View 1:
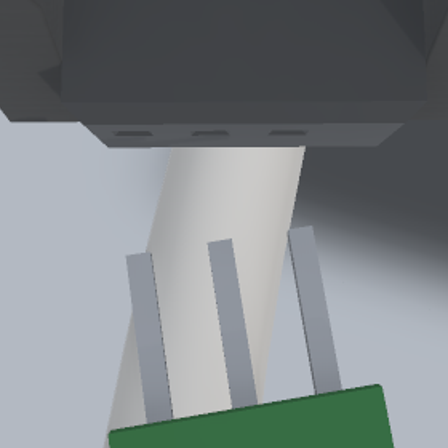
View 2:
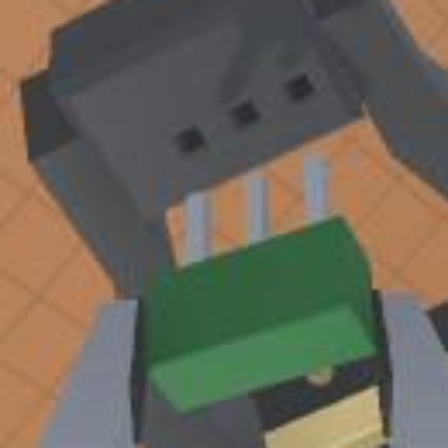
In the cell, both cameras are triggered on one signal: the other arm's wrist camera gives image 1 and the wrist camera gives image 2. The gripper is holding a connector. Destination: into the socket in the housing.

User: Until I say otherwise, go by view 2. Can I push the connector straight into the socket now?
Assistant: No. Tilt the connector's tail end 6 degrees right and 10 degrees closer to the camera, pivoting on its tip. Move the connector 3 mm closer to the camera. Then push it straight in.
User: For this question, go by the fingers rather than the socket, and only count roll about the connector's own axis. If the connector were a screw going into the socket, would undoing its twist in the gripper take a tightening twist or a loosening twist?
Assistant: It would take a tightening twist of 23 degrees.
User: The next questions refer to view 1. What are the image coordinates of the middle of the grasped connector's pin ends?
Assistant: (219, 242)
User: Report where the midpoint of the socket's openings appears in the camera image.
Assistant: (210, 133)
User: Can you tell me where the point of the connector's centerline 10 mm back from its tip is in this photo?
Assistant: (235, 346)
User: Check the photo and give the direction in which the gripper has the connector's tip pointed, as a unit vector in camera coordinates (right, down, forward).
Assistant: [-0.16, -0.94, 0.31]
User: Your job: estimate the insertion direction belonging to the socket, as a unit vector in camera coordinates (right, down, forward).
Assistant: [-0.01, -0.98, 0.19]
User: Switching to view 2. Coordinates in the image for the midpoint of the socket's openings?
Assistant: (244, 115)
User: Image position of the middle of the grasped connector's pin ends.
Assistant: (256, 180)
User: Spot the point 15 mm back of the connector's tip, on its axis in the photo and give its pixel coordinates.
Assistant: (258, 266)
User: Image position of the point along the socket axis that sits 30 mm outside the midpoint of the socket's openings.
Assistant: (269, 245)
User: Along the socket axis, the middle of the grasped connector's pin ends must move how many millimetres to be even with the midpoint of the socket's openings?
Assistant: 11 mm
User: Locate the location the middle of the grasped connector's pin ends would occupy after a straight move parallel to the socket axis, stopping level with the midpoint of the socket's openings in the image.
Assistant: (247, 135)
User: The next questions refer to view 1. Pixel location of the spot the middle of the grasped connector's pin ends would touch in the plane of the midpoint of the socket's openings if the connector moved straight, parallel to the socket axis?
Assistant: (219, 129)
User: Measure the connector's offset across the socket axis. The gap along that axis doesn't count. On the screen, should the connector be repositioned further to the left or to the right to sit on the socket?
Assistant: It should be repositioned further to the left.
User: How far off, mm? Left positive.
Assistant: -1 mm
